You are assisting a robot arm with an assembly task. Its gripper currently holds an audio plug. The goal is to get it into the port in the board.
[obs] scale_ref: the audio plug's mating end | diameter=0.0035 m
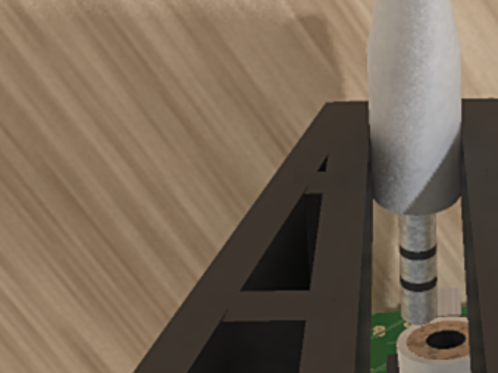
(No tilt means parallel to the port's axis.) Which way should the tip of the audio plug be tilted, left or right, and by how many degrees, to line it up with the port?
Right, 3 degrees
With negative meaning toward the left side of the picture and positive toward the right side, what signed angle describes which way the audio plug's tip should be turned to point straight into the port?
+3°
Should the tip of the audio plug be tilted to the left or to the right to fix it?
The tip should be tilted to the right.
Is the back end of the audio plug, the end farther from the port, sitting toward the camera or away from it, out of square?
Toward the camera
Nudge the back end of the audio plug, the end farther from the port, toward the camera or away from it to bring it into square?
Away from it
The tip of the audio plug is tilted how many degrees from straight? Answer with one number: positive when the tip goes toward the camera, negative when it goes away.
-8°
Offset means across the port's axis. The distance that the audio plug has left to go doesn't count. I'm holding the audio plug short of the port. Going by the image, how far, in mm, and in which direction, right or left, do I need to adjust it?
2.3 mm, right
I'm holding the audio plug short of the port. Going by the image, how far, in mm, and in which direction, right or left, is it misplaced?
2.3 mm, left
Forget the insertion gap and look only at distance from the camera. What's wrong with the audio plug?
Too far from the camera.
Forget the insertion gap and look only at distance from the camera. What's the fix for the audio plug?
Move it toward the camera.
